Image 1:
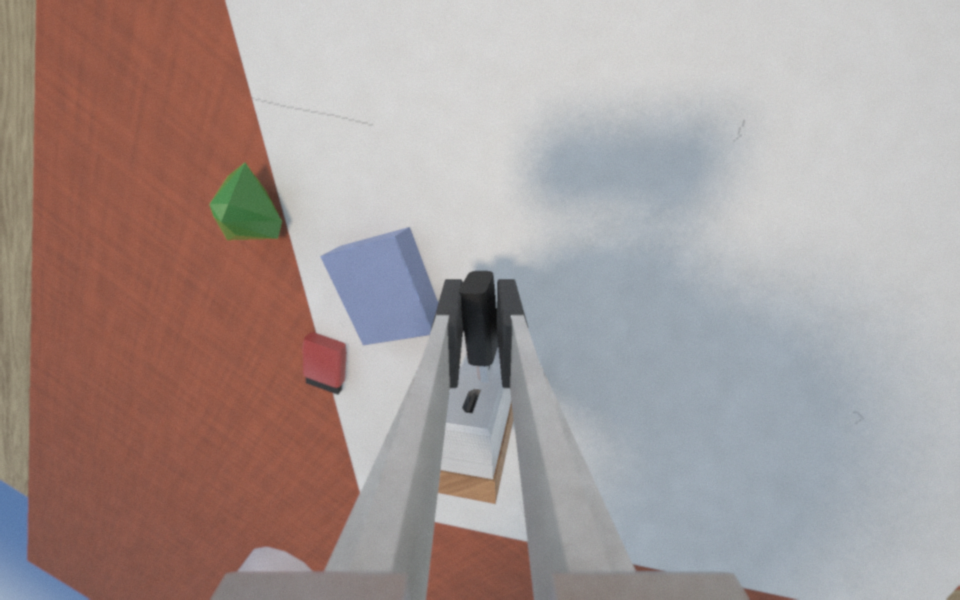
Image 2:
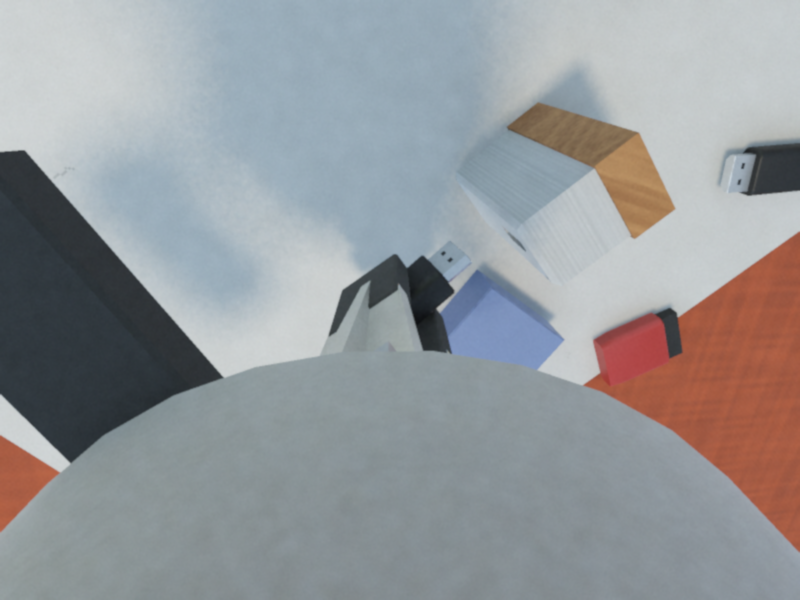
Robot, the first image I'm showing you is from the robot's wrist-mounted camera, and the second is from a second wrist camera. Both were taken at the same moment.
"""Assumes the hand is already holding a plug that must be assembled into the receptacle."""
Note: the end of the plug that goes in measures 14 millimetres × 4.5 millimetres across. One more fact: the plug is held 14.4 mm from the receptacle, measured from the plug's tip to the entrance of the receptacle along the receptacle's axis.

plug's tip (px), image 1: (486,370)
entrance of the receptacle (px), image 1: (471,400)
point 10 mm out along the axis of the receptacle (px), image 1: (469,380)
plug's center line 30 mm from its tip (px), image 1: (479,304)
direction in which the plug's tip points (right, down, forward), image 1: [0.09, 0.87, 0.49]
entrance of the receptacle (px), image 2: (515,239)
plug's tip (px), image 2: (462,252)
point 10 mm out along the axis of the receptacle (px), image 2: (487,260)
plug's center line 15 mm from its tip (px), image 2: (423,285)
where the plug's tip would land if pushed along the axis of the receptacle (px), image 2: (501,221)
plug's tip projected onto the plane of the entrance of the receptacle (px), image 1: (487,399)
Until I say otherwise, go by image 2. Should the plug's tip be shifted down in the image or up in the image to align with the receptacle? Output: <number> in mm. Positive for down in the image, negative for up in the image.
6.5
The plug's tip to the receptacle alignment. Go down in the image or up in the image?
down
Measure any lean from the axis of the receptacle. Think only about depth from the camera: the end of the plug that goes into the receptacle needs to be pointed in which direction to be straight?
Toward the camera
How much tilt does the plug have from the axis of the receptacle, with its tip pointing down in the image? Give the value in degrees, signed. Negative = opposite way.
-3
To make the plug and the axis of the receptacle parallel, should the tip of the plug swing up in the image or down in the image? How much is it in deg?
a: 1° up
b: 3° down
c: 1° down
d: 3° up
b
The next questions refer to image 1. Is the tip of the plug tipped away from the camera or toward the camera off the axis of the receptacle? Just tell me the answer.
away
